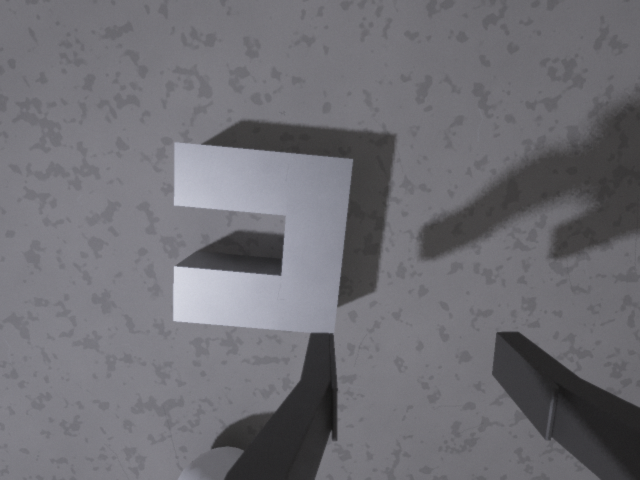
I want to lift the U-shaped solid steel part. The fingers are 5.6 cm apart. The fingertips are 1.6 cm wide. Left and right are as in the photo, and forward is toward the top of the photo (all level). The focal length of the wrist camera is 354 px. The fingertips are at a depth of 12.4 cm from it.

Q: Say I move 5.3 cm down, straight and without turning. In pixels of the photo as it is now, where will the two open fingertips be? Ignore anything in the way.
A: (329, 297) and (442, 297)

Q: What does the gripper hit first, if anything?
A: The U-shaped solid steel part

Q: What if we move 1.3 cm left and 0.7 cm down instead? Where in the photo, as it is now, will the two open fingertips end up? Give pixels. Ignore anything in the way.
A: (297, 343) and (448, 343)

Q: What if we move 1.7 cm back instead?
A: (333, 397) and (488, 397)

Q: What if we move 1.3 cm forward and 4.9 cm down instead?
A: (330, 274) and (447, 274)

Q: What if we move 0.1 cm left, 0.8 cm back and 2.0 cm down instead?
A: (328, 345) and (464, 344)

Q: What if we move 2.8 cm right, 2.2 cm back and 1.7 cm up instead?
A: (424, 445) and (601, 444)

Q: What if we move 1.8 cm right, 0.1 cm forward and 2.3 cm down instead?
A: (376, 322) and (511, 321)

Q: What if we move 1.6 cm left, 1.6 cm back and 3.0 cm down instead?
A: (294, 351) and (421, 350)
